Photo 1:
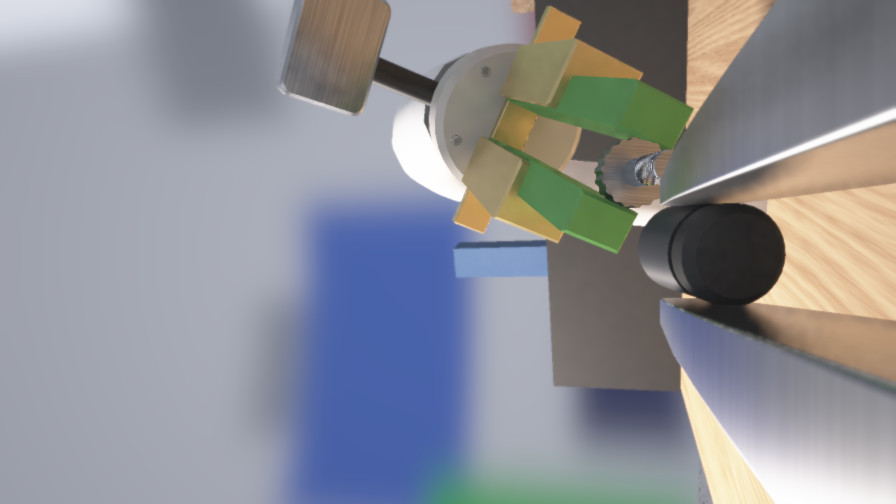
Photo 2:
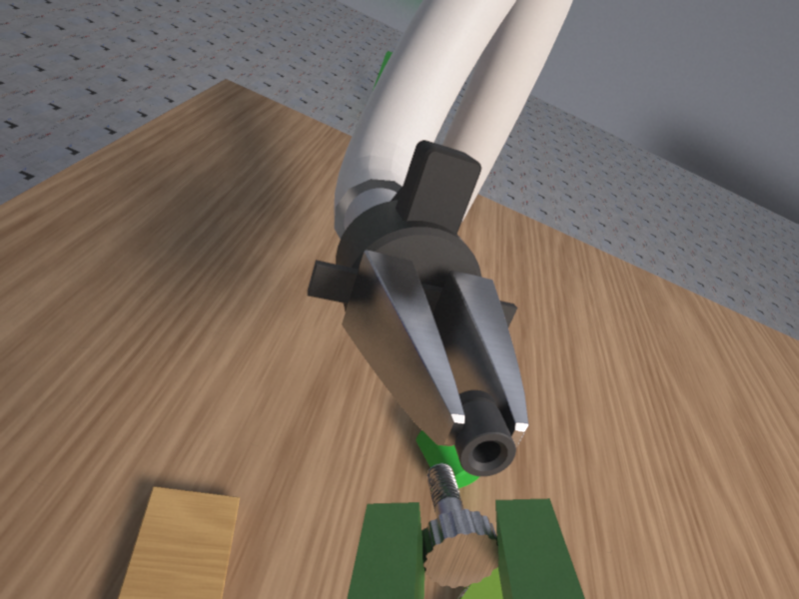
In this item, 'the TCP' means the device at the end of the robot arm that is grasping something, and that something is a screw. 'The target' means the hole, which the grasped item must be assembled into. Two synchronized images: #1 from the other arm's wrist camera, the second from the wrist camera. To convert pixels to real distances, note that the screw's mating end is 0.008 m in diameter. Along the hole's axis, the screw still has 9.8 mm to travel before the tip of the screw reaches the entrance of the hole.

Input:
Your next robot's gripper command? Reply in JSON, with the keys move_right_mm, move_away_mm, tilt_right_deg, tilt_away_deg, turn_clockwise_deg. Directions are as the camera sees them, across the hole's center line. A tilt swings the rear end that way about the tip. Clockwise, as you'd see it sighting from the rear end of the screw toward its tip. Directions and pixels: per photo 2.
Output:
{"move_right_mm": 15.7, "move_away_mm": 9.5, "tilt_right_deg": 0, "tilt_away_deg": 1, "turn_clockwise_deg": 0}
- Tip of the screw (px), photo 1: [669, 165]
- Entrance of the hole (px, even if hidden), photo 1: [679, 247]
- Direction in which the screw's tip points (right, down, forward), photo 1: [0.01, 0.07, -1.00]
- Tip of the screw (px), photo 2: [439, 473]
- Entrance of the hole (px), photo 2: [488, 455]
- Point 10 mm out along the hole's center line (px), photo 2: [497, 479]
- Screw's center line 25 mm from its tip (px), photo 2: [459, 547]
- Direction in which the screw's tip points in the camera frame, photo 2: [-0.13, -0.43, 0.89]
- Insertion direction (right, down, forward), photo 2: [-0.13, -0.44, 0.89]
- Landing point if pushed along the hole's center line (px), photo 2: [433, 449]
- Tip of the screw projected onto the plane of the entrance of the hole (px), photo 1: [688, 162]
